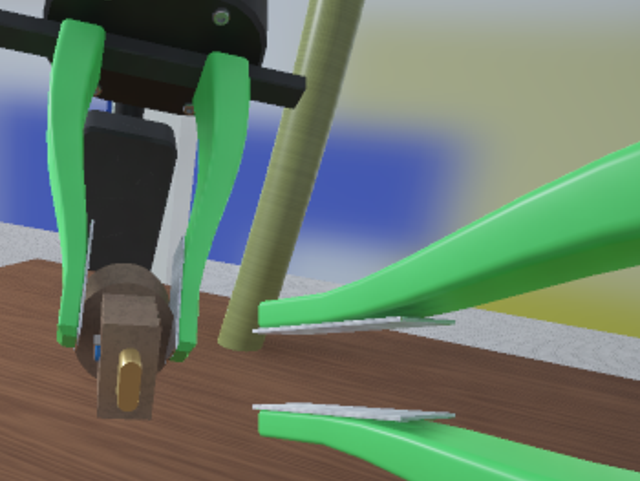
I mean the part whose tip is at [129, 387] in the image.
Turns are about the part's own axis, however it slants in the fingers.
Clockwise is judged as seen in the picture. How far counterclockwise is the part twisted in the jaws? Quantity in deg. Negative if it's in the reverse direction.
5.0
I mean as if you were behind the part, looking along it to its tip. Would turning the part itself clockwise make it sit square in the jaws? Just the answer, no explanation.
no
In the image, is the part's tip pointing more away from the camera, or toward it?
toward
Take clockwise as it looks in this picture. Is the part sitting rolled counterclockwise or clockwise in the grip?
counterclockwise
